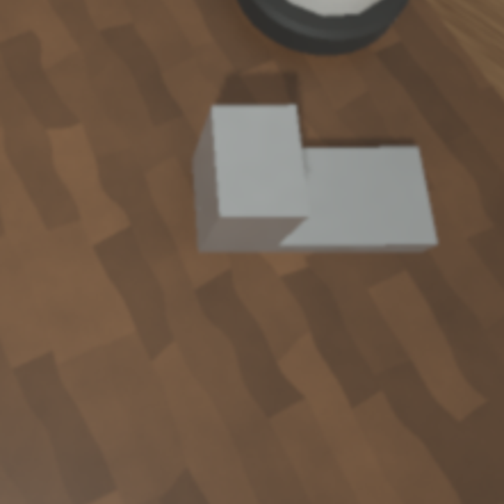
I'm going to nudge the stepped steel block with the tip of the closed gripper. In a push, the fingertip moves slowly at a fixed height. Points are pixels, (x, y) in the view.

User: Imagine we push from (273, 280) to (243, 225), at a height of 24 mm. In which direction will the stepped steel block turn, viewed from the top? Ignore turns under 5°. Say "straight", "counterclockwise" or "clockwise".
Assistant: clockwise
